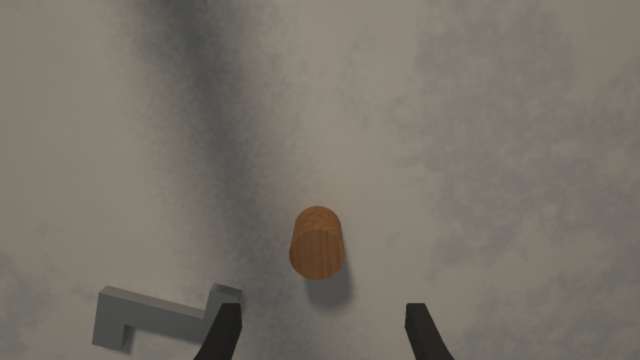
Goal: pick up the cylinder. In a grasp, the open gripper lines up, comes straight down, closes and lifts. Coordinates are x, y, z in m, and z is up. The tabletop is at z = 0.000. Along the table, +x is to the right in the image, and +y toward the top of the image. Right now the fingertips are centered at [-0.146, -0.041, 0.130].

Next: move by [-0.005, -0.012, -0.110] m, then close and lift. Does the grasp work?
Yes.
